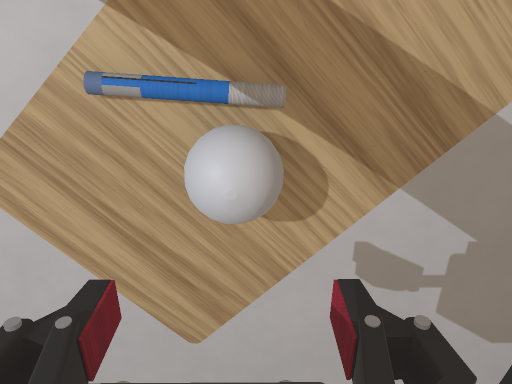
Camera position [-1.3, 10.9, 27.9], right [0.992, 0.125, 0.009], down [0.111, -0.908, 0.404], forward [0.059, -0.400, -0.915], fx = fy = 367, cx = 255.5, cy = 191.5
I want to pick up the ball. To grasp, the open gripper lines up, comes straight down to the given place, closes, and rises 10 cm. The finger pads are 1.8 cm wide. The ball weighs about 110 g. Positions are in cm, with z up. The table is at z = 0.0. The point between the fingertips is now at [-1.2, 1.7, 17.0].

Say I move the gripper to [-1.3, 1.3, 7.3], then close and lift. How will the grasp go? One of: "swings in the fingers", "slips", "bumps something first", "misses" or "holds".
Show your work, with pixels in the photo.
Open fingertips: [169, 197] and [297, 197]
Their height above the table: 7.3 cm
Way in: clear.
Between the pads: nothing. They close 0.3 cm short of it.
Answer: misses
